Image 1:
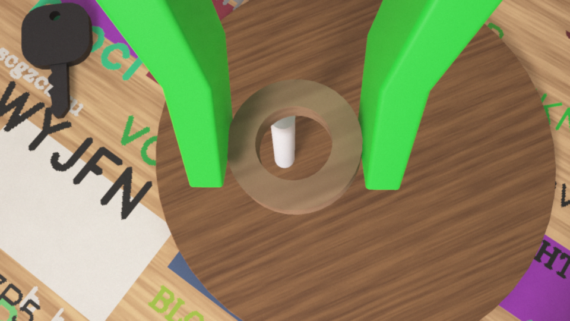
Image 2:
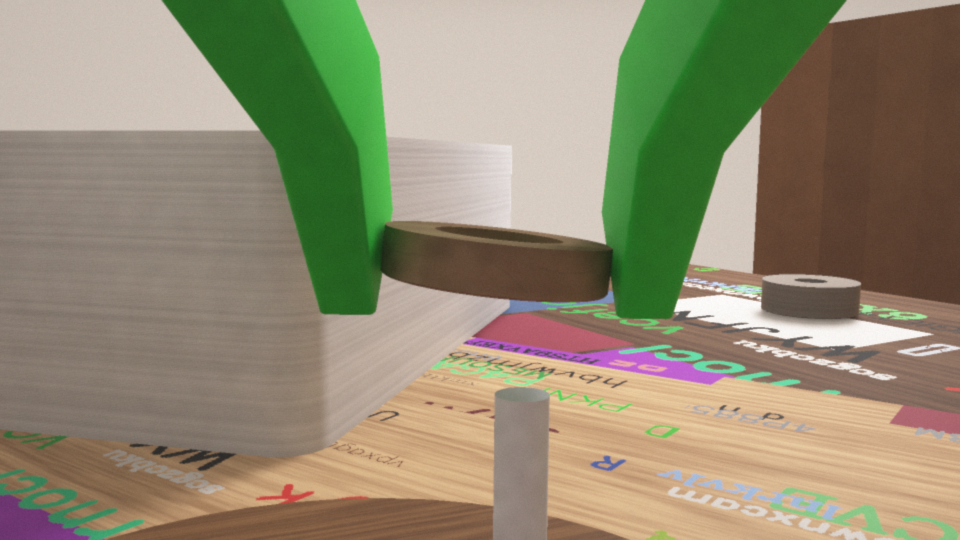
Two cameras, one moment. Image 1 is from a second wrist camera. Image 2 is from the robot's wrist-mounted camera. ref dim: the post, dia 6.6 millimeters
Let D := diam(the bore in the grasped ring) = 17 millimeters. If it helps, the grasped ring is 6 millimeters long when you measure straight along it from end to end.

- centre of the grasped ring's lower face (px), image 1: [296, 150]
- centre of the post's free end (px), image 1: [282, 117]
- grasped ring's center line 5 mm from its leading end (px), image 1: [294, 144]
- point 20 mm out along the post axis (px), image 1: [281, 85]
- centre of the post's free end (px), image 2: [522, 394]
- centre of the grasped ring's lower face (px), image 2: [493, 281]
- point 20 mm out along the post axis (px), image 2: [524, 226]
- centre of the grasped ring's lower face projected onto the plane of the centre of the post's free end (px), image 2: [492, 368]
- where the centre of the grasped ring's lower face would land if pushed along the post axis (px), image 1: [295, 163]
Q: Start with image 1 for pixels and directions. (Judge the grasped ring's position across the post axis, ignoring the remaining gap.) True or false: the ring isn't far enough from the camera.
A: True
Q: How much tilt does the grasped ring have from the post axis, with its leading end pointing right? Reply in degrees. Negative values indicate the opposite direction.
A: 6
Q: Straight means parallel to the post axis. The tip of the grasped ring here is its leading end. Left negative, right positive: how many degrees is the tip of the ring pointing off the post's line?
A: 6°
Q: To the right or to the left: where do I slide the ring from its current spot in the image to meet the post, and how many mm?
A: To the left, 3.2 mm
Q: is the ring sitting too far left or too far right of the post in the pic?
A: too far right
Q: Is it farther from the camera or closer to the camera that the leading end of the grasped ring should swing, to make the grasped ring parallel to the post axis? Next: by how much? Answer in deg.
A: closer, 1 deg
